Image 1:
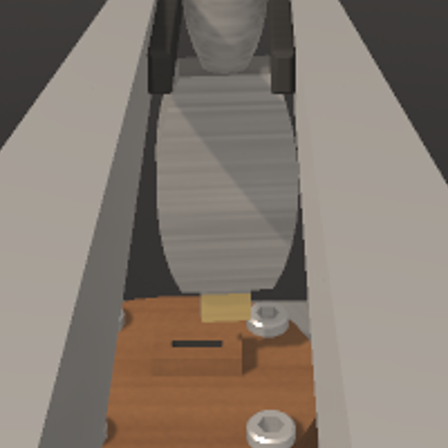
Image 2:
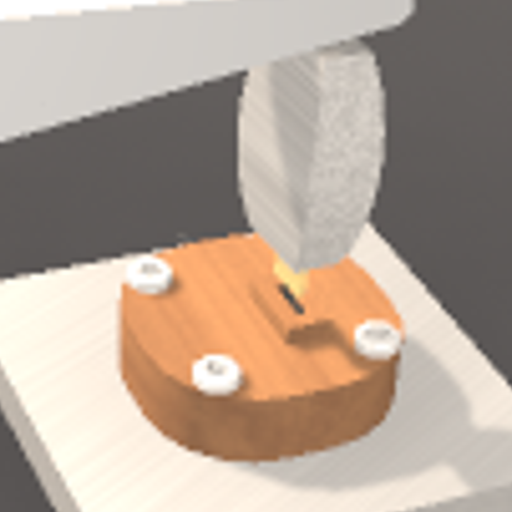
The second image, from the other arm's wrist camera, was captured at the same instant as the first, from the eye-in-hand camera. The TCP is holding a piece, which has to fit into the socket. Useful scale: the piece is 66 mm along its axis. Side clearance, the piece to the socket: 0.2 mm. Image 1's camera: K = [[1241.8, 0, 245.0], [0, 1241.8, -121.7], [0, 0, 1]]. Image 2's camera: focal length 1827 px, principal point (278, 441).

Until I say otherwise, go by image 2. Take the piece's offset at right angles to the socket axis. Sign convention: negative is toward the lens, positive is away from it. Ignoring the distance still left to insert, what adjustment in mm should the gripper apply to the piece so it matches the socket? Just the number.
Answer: 4.0

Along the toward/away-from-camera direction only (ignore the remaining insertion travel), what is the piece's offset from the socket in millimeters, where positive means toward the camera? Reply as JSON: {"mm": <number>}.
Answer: {"mm": 4.0}

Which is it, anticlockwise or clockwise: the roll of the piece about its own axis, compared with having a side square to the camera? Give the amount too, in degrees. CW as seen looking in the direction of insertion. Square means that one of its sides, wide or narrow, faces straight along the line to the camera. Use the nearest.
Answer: Unclear from this view: probably between 16° anticlockwise and 58° anticlockwise. A closer look or another angle would help.

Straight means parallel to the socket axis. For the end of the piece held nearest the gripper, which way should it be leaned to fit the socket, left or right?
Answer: left

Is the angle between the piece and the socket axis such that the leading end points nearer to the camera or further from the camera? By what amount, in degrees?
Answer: 1° nearer

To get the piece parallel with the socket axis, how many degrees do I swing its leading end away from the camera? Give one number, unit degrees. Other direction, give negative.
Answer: +1

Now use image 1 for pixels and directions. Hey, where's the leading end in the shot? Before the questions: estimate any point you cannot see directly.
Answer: (225, 319)

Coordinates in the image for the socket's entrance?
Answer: (197, 343)

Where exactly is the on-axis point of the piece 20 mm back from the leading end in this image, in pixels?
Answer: (225, 153)

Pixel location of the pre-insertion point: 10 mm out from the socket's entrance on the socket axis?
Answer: (196, 266)

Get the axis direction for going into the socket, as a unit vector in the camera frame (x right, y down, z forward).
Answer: [0.00, 0.96, 0.26]

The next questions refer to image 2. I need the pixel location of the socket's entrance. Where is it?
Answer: (291, 299)

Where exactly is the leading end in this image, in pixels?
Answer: (288, 284)

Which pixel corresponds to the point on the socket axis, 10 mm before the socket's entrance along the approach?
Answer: (298, 224)

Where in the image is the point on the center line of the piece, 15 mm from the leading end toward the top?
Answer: (305, 165)

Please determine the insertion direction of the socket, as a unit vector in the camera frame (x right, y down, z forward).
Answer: [-0.07, 0.77, 0.63]

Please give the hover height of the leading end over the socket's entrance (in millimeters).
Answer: 4.7

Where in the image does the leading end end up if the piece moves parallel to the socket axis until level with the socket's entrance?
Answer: (285, 319)

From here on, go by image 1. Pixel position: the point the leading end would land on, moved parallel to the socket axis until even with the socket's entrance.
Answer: (226, 355)
